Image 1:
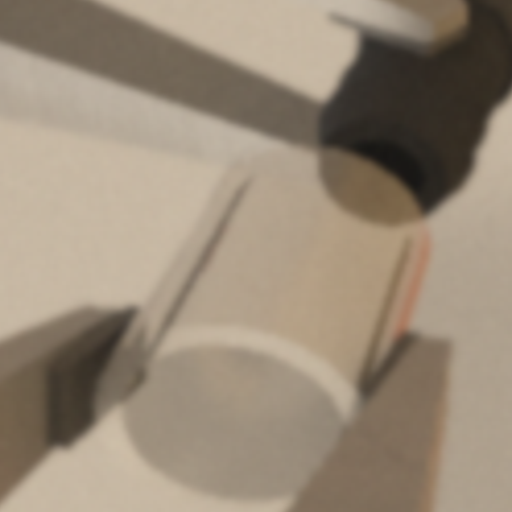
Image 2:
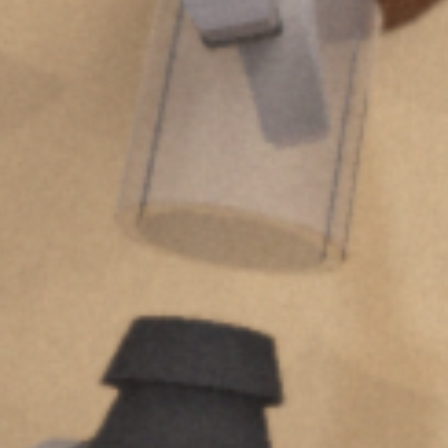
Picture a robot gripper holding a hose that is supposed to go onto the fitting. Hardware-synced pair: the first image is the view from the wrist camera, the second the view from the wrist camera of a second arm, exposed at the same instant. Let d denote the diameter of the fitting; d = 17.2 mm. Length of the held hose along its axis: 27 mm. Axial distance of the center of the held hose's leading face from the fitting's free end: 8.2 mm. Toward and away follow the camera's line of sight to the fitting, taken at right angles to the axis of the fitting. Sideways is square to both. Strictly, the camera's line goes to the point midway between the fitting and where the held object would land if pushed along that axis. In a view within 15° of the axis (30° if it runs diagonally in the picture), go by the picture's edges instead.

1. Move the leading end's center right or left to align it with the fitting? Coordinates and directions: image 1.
right
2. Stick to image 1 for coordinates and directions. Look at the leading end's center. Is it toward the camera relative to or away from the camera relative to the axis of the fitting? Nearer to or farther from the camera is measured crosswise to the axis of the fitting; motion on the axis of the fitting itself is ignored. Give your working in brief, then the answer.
Image 1: leading end at (319, 235), fitting at (382, 174)
Image 2: leading end at (233, 243), fitting at (205, 330)
Let g be the gap along the axis, d the offset away from image 1's camera, and s the offset to the right in image 1
s ≈ -2.8 mm
In image 1 it looks 8.0 mm out along the axis: 0.6 g + 0.8 d + 0.01 s = 8.0
In image 2 it looks 8.8 mm out along the axis: 0.99 g + 0.1 d - 0.12 s = 8.8
Solving: g = 8.2 mm, d = 3.9 mm
Final answer: away
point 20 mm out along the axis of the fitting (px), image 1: (325, 293)
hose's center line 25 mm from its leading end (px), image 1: (242, 412)
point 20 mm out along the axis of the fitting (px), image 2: (236, 142)
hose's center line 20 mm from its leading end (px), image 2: (265, 59)
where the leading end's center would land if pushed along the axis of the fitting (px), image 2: (220, 324)
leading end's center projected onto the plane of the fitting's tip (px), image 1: (343, 190)
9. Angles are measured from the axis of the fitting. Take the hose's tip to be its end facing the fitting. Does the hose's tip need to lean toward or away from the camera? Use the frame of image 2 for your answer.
It needs to lean away from the camera.
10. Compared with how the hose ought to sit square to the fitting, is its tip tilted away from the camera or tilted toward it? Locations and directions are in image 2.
Toward it
